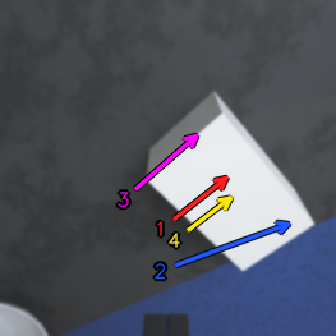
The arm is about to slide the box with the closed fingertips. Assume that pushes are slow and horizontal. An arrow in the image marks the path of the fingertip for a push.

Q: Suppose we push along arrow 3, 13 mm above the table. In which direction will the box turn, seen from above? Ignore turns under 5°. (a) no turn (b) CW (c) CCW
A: b
